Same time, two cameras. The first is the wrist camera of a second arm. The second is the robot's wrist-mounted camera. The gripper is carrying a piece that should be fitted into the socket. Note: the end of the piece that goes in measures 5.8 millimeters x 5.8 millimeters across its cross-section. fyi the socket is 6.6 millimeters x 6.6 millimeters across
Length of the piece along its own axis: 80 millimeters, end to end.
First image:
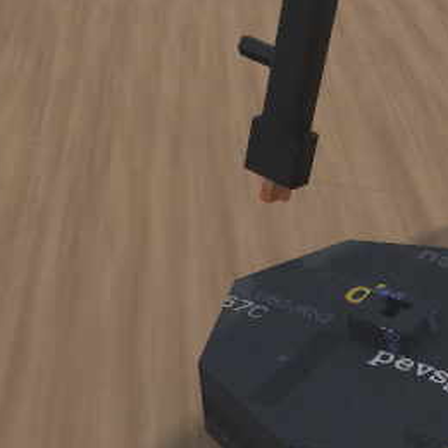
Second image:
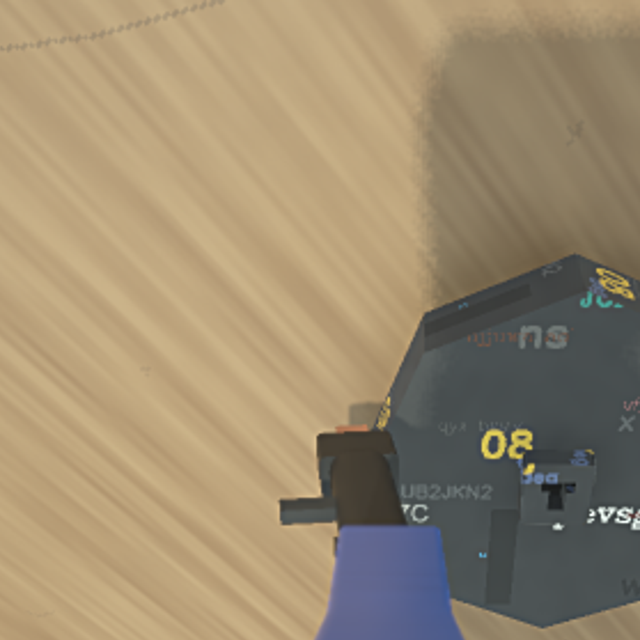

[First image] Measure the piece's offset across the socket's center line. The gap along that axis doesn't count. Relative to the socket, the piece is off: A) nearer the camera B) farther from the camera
B
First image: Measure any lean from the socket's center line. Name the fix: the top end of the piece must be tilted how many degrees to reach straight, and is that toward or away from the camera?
4 degrees toward the camera
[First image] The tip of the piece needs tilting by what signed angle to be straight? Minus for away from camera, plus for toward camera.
-4°
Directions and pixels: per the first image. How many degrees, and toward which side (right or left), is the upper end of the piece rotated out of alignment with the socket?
13° to the right
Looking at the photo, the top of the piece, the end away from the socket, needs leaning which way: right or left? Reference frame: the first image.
left
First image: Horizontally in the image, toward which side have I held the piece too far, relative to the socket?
The left.
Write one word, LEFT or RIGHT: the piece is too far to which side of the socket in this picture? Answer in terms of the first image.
LEFT
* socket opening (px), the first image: [392, 307]
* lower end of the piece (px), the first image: [271, 198]
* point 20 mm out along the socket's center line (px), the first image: [396, 219]
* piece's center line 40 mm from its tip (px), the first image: [307, 18]
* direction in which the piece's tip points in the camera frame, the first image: [-0.25, 0.81, 0.53]
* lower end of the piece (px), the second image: [351, 439]
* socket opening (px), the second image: [557, 496]
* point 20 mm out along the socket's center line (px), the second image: [568, 558]
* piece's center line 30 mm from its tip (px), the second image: [367, 507]
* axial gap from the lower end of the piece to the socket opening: 6.0 mm
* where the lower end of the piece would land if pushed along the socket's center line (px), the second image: [353, 423]
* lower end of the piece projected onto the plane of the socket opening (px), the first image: [272, 222]
